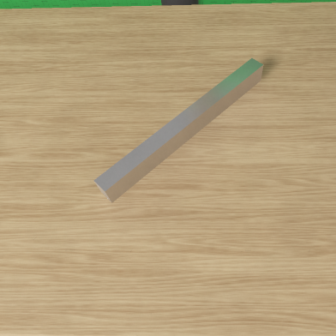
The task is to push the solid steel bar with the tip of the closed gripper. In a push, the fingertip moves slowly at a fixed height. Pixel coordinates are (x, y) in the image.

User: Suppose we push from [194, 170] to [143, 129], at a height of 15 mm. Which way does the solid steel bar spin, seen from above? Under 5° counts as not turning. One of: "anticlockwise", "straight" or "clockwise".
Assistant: clockwise
